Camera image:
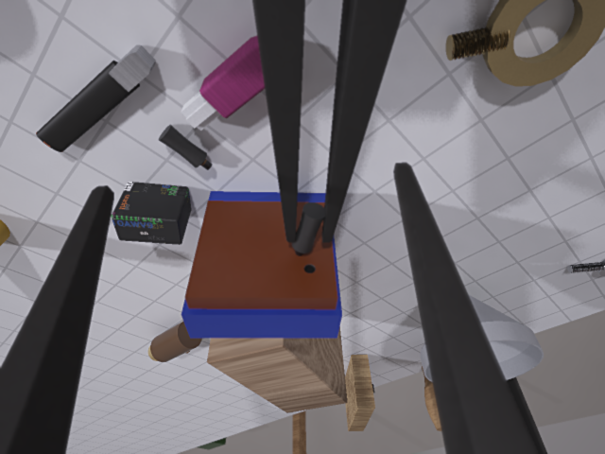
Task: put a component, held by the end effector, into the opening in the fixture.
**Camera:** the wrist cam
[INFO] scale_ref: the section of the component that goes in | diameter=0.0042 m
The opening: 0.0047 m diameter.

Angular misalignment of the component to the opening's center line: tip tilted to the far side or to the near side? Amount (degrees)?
1 degree to the near side

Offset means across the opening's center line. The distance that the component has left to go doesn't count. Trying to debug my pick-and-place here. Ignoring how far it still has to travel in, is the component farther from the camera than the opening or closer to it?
Farther

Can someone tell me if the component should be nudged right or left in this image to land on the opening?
It should be nudged right.

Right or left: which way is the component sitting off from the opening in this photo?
left

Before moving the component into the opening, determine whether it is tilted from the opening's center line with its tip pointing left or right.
Left

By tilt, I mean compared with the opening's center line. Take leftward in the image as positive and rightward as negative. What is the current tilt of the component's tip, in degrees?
11°

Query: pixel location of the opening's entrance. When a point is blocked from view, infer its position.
[309, 268]

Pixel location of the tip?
[299, 252]

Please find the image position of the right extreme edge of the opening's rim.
[315, 269]

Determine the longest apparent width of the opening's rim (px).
11

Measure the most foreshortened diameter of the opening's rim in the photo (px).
8

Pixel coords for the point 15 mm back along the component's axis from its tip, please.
[307, 230]

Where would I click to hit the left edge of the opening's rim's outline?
[304, 268]

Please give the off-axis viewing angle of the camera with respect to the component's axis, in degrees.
41

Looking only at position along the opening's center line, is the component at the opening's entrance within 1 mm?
Yes

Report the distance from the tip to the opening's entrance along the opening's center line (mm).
0.5

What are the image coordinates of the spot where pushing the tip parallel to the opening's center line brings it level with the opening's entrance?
[299, 253]

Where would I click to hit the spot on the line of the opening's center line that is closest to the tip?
[309, 268]

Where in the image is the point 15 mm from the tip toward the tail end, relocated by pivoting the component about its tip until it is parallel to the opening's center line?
[300, 230]
